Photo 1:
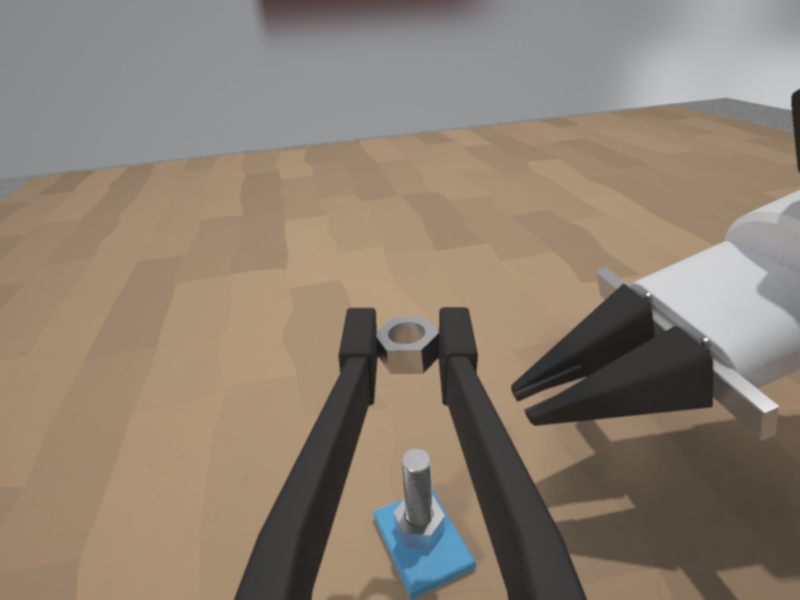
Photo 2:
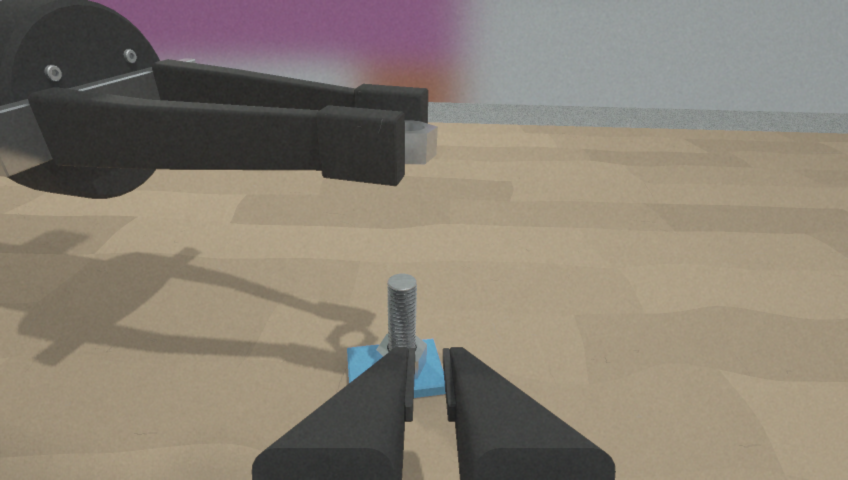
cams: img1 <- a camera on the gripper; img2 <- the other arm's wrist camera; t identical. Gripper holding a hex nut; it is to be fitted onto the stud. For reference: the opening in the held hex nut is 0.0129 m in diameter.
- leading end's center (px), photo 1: [409, 356]
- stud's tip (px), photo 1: [416, 459]
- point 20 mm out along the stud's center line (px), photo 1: [414, 422]
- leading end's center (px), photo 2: [404, 156]
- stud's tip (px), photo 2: [402, 281]
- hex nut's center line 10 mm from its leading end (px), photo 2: [405, 127]
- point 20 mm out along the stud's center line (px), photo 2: [402, 236]
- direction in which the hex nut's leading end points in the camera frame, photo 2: [-0.04, 0.90, 0.44]
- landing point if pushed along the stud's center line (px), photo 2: [403, 280]
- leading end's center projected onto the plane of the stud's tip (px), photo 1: [414, 458]

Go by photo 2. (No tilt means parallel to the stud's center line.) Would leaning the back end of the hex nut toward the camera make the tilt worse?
No

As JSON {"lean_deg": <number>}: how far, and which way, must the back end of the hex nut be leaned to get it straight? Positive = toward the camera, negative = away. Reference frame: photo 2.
{"lean_deg": 3}

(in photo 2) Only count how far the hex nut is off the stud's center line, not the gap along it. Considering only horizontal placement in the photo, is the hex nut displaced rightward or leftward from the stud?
It's displaced rightward.

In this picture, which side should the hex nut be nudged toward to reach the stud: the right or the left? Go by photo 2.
It should be nudged toward the left.
